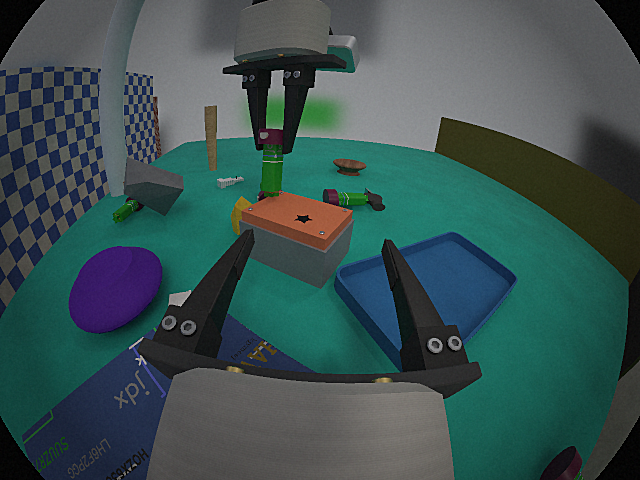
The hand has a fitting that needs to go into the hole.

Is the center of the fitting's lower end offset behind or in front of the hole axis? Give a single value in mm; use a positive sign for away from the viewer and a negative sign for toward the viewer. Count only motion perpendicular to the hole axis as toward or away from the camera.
+36.0
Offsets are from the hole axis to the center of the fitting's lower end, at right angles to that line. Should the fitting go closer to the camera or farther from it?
Closer
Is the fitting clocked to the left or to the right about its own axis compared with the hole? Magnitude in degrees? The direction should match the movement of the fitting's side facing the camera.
Can't tell exactly from this view: probably between 8° left and 21° right. A closer look or another angle would help.
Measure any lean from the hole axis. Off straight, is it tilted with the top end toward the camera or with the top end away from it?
Top away
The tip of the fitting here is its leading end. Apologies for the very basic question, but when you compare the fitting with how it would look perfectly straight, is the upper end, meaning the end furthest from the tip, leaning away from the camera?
Yes
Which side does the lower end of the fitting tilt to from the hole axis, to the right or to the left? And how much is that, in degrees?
2° left
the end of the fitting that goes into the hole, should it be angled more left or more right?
right
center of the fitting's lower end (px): (271, 195)
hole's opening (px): (303, 218)
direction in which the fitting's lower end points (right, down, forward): [-0.10, 0.91, 0.39]
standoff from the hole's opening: 3.8 mm
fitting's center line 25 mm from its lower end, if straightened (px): (271, 168)
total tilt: 10°
